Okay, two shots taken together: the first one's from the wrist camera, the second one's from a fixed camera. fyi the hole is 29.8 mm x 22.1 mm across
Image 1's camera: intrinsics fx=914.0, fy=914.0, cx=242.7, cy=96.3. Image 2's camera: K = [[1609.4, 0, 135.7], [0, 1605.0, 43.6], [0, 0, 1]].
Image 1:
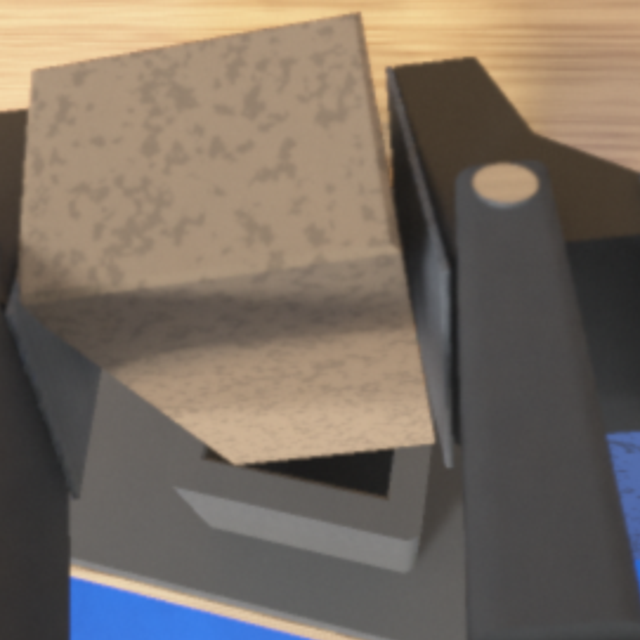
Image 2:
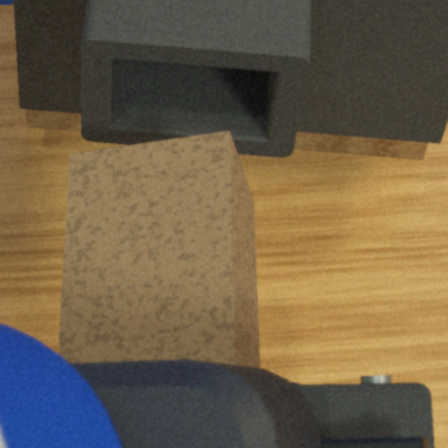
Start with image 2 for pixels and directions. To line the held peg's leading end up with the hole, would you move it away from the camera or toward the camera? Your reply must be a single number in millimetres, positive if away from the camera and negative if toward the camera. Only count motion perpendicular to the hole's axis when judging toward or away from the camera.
-0.2

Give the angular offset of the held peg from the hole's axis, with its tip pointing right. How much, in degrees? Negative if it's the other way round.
-4

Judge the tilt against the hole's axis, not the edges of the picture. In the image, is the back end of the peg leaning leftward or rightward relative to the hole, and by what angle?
Rightward, 4°

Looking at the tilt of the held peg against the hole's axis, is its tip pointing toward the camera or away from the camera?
away

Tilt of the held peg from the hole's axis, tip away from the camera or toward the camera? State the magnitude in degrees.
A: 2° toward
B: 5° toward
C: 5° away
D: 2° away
C

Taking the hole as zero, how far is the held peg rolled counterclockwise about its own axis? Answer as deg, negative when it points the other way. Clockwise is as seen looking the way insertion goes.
+16

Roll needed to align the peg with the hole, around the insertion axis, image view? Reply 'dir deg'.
cw 16

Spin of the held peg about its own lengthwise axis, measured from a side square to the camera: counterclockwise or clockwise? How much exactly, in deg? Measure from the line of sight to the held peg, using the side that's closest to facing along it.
counterclockwise, 14°

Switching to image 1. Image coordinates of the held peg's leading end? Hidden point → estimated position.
[325, 380]

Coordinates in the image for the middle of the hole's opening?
[307, 406]

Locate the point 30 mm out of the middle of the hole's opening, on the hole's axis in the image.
[291, 346]

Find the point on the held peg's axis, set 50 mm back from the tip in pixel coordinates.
[261, 267]

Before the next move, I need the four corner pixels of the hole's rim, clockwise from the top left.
[235, 327], [407, 358], [388, 496], [204, 456]

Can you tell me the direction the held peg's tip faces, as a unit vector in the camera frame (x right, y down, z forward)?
[0.21, 0.50, 0.84]

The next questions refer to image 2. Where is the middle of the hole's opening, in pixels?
[190, 101]

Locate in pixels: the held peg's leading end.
[163, 174]

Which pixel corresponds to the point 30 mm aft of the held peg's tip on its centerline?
[162, 318]

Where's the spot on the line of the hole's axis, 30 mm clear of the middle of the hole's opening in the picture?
[180, 242]

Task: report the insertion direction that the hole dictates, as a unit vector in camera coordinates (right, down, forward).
[0.08, -0.80, 0.60]

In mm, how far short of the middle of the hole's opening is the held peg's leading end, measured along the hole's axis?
16.4 mm

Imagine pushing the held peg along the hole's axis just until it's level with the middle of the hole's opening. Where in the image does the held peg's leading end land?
[169, 100]

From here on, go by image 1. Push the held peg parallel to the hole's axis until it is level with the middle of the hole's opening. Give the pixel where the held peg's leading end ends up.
[331, 410]
